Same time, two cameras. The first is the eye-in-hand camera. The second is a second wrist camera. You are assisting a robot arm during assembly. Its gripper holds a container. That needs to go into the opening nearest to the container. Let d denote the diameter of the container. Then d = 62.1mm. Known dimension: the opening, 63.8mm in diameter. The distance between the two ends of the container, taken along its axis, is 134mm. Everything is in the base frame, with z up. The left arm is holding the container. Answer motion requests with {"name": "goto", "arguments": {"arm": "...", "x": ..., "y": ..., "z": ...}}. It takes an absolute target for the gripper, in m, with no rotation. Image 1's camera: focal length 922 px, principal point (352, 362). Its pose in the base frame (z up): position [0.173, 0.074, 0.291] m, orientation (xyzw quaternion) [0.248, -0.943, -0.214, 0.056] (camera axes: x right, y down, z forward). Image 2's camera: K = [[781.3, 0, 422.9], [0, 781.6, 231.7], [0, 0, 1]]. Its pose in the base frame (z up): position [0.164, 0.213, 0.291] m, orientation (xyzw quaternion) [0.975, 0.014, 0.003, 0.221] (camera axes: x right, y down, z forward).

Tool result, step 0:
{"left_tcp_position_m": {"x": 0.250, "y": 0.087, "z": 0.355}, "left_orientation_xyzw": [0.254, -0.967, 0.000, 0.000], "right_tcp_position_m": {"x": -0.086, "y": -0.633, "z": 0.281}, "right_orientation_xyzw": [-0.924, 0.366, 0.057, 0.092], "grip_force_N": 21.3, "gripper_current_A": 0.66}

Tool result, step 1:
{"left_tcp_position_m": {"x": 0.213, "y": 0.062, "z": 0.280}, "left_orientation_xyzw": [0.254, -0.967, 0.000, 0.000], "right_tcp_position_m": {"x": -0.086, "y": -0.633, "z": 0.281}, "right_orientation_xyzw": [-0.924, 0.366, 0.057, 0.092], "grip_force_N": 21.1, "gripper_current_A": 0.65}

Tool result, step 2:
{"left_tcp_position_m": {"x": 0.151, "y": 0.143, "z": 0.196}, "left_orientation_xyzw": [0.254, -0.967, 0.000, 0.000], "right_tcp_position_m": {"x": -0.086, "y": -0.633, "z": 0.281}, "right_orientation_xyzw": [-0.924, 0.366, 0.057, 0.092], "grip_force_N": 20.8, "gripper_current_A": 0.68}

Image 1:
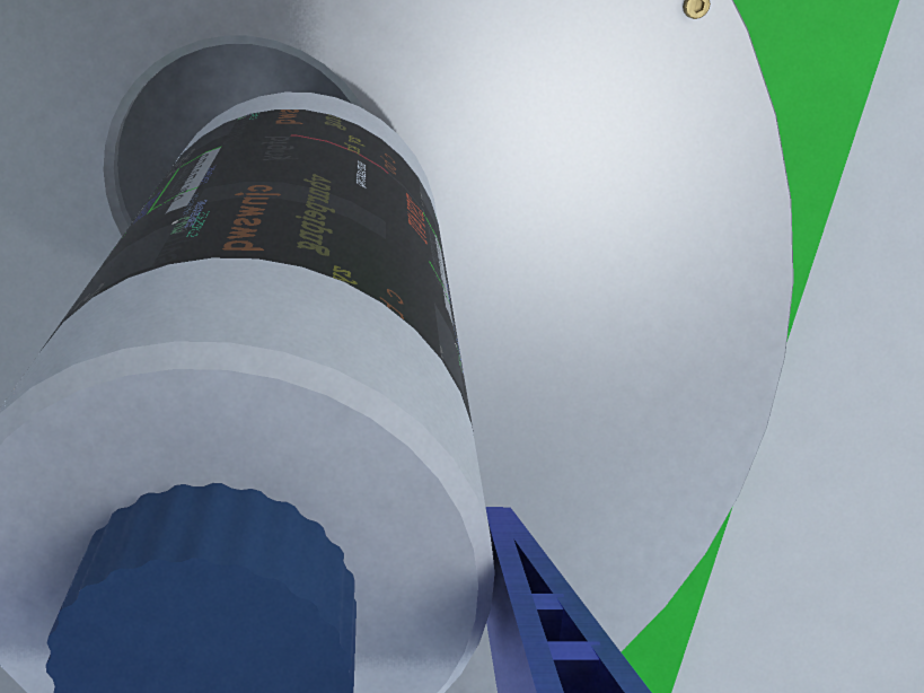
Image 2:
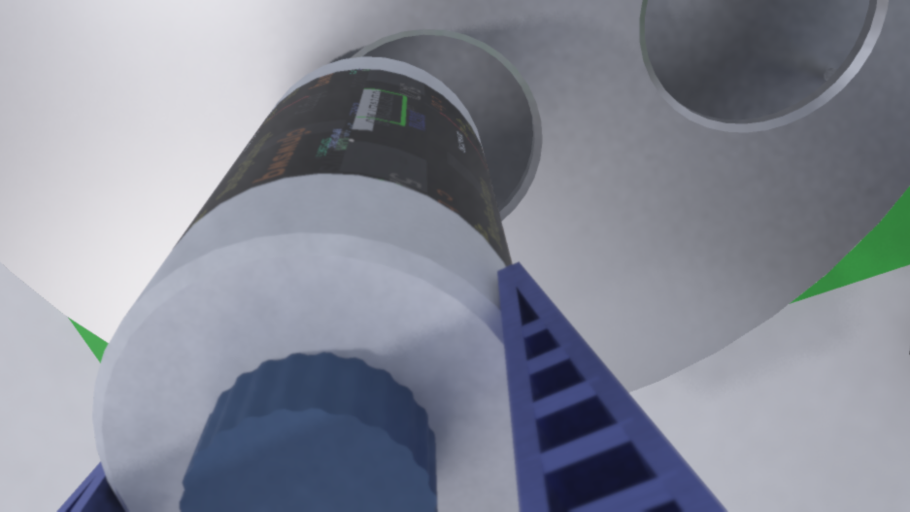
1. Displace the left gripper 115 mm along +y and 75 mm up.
{"name": "goto", "arguments": {"arm": "left", "x": 0.151, "y": 0.258, "z": 0.271}}
